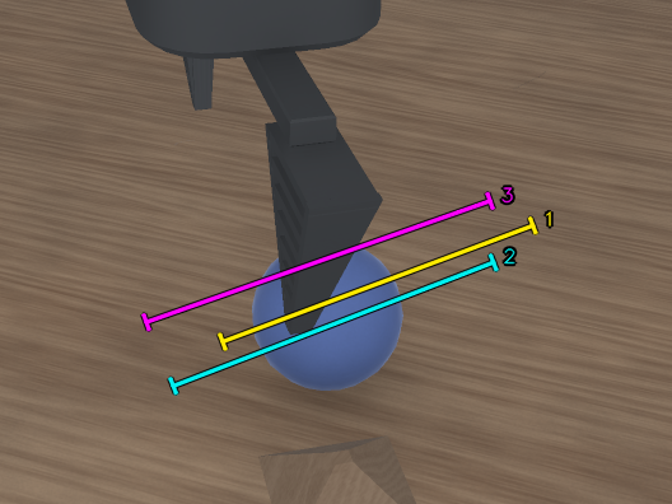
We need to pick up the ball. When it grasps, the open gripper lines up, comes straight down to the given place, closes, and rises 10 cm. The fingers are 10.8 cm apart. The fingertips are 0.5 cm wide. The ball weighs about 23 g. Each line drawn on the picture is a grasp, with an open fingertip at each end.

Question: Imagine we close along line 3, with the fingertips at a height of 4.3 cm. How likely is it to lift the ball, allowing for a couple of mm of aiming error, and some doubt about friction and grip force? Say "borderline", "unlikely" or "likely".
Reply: unlikely
